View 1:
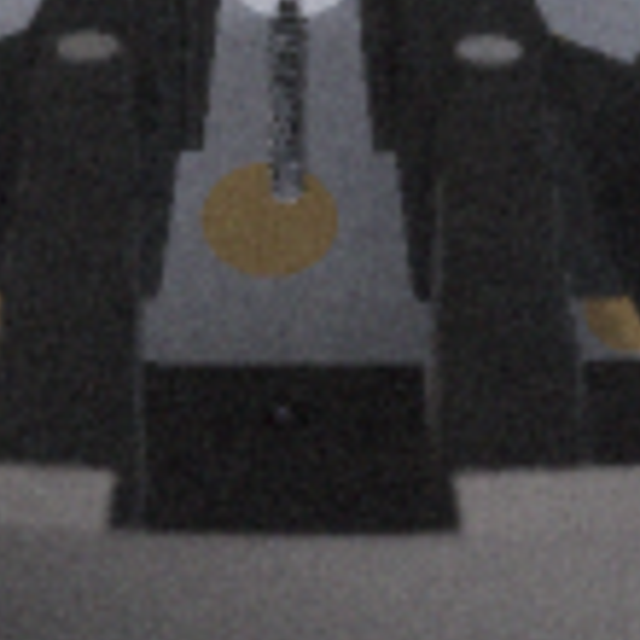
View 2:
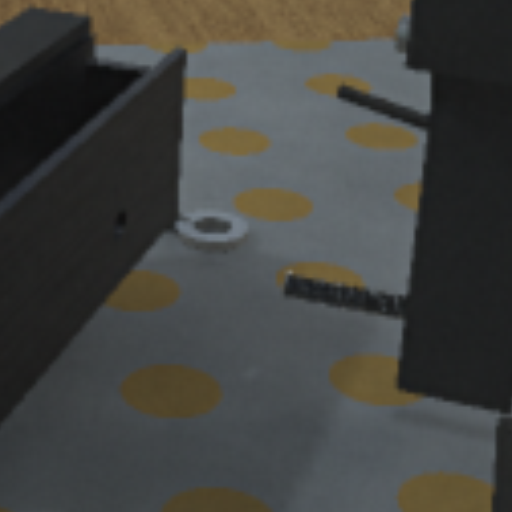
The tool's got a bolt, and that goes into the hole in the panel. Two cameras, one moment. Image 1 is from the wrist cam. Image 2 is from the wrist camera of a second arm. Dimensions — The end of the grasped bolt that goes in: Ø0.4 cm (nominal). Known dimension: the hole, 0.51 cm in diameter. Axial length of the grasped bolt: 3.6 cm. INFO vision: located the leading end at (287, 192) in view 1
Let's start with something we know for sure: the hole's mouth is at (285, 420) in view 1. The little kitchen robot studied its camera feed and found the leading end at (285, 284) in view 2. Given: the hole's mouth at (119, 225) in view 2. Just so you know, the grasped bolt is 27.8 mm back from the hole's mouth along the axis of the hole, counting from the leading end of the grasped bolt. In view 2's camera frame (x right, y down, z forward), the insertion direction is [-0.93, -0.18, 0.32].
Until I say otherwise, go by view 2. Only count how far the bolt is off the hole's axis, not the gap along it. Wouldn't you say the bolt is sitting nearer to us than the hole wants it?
No
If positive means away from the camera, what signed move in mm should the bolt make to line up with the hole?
-2.1 mm
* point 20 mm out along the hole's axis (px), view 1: (286, 275)
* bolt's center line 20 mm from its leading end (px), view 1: (288, 26)
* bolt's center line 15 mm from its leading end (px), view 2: (380, 303)
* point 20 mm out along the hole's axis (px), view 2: (239, 248)
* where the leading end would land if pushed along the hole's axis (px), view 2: (119, 251)
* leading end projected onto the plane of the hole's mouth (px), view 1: (285, 396)
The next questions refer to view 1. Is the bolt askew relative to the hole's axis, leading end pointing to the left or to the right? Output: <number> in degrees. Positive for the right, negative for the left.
0.0
